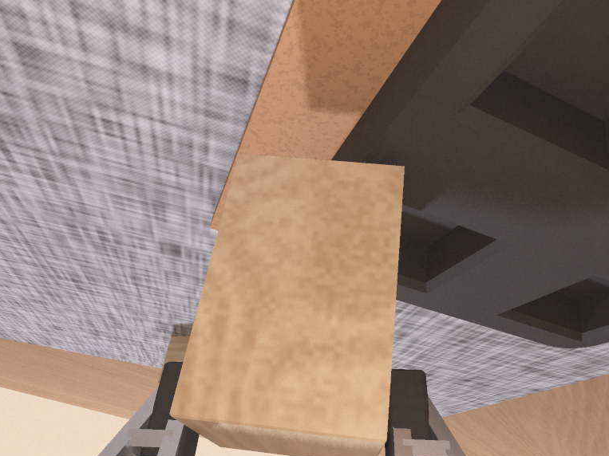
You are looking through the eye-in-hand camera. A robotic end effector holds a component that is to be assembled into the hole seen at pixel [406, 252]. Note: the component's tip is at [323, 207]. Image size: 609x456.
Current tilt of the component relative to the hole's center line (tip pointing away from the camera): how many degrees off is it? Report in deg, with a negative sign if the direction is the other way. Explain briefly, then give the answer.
Tip at [323, 207]
30 mm back along its center line: [301, 349]
If it were straight, that would be at [299, 351]
The difference has a component of 1.8 px nearer to the camera
At about 1.71 px/mm, that's 1.8 / 1.71 = 1.1 mm
Its back end leans asin(1.1 / 30) = 2° that way, so its tip points further from the camera
Answer: 2
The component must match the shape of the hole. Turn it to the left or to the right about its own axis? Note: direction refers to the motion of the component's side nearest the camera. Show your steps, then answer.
Across its tip, its midline runs from [252, 201] to [395, 214]
Matched to the hole, that would run from [254, 183] to [386, 229]
So it's rolled about 24° to the left
Answer: Right
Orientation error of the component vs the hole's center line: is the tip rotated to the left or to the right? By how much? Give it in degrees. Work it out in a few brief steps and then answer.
Tip at [323, 207]
30 mm back along its center line: [301, 349]
If it were straight, that would be at [299, 351]
The difference has a component of 2.6 px to the right
At about 5.72 px/mm, that's 2.6 / 5.72 = 0.5 mm
Its back end leans asin(0.5 / 30) = 1° that way, so its tip points to the left
Answer: Left, 1 degree
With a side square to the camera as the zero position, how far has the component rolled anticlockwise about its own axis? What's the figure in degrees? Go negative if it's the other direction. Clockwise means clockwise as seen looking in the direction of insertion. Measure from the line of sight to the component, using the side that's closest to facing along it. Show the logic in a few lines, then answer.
Across its tip, its midline runs from [252, 201] to [395, 214]
Square to the camera, that would run from [251, 196] to [394, 219]
So it's rolled about 7° anticlockwise
Answer: 7
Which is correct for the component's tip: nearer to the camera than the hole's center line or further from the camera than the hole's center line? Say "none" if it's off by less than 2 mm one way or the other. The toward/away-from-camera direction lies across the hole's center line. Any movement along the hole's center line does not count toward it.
Nearer
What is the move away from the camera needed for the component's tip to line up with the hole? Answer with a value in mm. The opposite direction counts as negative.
20.6
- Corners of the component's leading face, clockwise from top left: [239, 151], [404, 164], [389, 251], [263, 239]
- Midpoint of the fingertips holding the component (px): [295, 374]
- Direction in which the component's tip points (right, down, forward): [0.12, -0.89, 0.44]
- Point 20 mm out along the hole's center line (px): [400, 331]
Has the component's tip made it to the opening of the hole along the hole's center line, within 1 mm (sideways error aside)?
No
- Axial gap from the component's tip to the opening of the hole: 3.3 mm
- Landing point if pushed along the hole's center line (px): [325, 193]
